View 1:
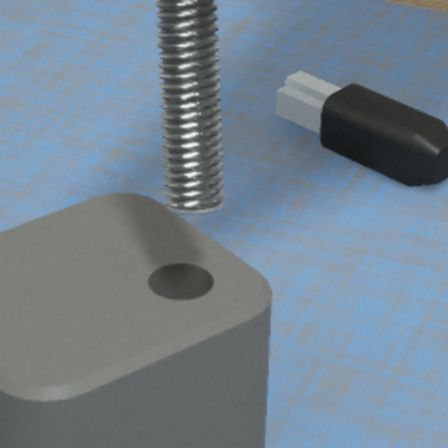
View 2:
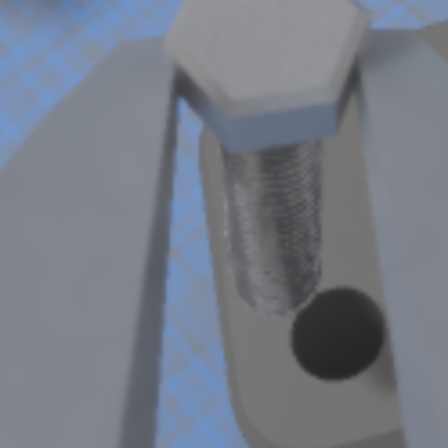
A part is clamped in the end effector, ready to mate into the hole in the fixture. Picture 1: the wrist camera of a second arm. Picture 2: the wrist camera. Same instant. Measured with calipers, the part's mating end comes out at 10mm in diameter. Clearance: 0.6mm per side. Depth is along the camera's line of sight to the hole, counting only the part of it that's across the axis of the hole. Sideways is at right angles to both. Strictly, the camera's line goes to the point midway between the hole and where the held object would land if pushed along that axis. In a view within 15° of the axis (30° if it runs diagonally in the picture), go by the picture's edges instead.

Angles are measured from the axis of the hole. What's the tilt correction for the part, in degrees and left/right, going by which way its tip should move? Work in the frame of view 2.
11° right
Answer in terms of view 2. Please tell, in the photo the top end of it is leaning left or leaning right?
right
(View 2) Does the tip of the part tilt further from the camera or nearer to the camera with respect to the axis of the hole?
Further
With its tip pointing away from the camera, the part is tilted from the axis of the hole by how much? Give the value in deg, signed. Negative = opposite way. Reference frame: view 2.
+10
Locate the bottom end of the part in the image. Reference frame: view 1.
[194, 206]
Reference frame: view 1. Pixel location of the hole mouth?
[180, 281]
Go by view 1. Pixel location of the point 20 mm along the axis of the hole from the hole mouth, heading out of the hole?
[181, 179]
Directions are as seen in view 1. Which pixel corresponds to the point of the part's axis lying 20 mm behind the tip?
[189, 85]
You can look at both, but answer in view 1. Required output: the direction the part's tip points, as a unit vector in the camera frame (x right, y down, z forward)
[0.04, 0.94, 0.35]
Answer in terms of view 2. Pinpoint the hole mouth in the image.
[337, 333]
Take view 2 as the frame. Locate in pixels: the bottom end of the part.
[275, 275]
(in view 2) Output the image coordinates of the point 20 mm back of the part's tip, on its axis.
[272, 187]
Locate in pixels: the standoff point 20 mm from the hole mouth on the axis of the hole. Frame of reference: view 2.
[293, 246]
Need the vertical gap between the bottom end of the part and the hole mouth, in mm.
16
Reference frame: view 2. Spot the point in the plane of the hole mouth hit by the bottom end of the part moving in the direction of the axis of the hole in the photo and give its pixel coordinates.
[312, 343]
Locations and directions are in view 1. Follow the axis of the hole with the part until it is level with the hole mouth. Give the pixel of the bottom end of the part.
[193, 289]
